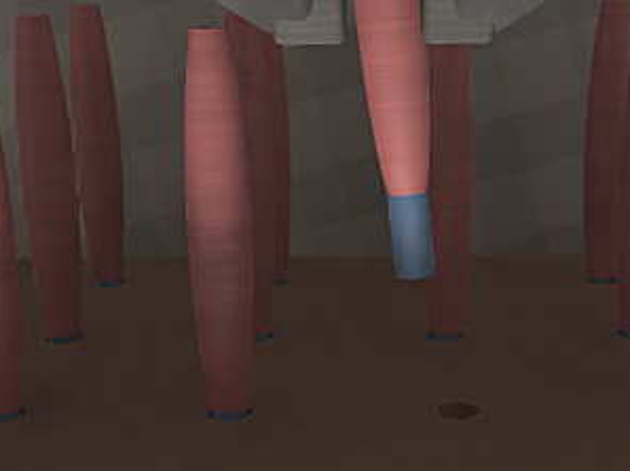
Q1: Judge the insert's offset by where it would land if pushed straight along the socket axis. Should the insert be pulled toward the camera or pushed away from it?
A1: pushed
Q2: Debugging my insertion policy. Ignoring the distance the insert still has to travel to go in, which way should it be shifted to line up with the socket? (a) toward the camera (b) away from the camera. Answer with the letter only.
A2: b
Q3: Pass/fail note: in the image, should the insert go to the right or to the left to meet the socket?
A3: To the right
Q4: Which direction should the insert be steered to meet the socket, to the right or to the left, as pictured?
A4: It should be steered to the right.
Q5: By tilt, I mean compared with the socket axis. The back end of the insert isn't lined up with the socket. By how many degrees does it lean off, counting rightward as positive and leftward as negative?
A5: -5°
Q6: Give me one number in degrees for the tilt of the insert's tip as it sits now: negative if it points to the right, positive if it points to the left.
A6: -5°
